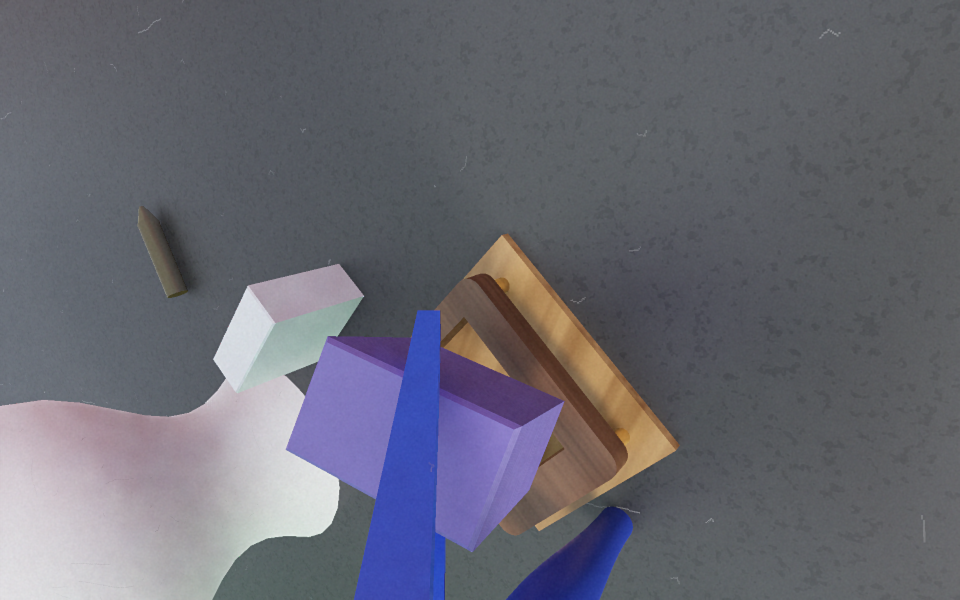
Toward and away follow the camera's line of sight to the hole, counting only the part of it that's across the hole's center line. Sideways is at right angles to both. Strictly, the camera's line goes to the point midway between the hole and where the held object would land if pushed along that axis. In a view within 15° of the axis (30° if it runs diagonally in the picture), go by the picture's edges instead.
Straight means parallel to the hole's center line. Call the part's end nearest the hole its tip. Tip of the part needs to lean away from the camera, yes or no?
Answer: No
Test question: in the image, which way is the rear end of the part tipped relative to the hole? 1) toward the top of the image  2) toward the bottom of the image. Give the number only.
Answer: 1
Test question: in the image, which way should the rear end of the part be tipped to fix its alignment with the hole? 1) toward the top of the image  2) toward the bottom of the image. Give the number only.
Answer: 2
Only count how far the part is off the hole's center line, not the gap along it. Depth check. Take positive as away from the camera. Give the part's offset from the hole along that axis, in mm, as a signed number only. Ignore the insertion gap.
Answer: -12.4
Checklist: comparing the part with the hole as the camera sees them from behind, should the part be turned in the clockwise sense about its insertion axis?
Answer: Yes
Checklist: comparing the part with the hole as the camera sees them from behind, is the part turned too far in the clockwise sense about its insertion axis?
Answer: No
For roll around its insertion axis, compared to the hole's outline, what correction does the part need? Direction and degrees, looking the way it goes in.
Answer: Clockwise 30°
